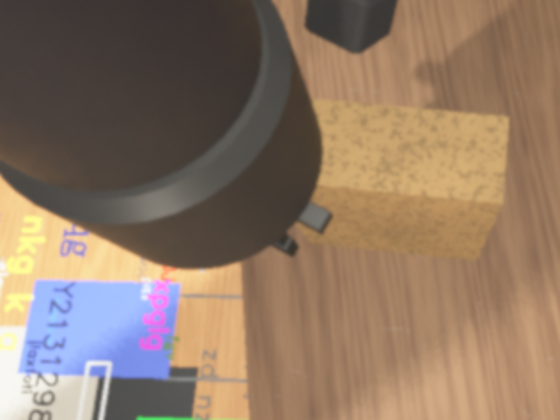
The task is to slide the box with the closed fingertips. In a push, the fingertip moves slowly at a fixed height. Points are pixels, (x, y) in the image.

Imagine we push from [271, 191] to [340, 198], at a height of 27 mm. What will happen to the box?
It slides along with almost no turn.
